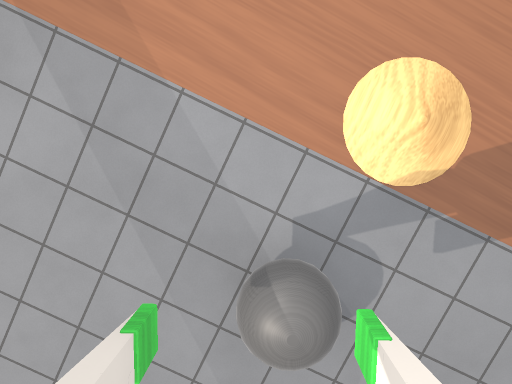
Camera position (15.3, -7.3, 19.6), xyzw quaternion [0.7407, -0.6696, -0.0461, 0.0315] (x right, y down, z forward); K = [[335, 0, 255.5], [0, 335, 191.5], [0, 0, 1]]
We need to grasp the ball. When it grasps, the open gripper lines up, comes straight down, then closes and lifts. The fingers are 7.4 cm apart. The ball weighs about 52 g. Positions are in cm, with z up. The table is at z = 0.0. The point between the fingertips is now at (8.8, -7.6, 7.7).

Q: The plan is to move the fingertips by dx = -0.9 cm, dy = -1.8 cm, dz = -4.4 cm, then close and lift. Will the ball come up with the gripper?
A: Yes

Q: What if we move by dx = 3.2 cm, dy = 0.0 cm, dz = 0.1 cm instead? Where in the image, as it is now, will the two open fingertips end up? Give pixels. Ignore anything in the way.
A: (162, 244) and (367, 249)

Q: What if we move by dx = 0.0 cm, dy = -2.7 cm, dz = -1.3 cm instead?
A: (231, 317) and (411, 322)

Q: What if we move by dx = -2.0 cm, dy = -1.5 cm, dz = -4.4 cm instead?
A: (212, 323) and (357, 327)

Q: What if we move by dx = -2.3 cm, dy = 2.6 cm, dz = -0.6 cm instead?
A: (95, 365) and (278, 371)
